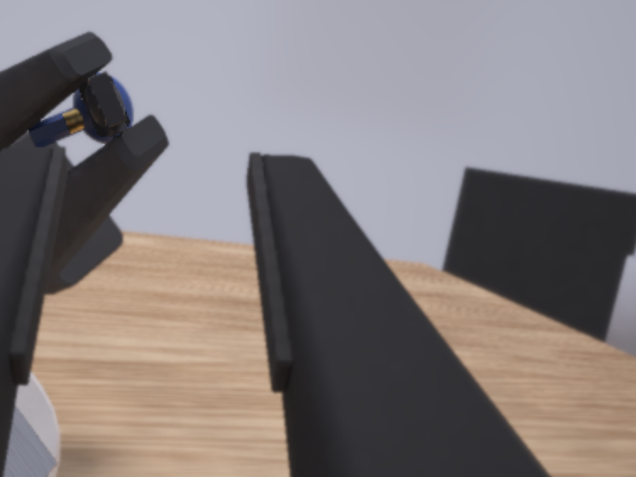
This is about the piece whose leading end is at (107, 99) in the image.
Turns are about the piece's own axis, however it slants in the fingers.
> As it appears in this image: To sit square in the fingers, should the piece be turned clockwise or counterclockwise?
counterclockwise
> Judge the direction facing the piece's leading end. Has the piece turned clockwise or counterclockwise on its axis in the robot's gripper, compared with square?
clockwise
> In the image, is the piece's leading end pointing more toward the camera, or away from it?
toward
